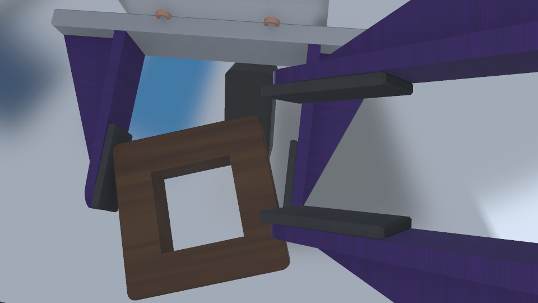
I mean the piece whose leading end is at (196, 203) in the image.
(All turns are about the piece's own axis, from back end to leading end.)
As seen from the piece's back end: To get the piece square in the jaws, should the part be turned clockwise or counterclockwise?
Counterclockwise
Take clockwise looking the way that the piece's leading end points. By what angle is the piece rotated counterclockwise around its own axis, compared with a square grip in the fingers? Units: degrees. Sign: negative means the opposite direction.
-18
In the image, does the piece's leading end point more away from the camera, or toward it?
Toward
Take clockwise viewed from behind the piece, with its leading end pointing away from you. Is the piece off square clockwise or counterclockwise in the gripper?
Clockwise
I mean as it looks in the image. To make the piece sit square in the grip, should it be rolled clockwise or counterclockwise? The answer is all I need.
Clockwise
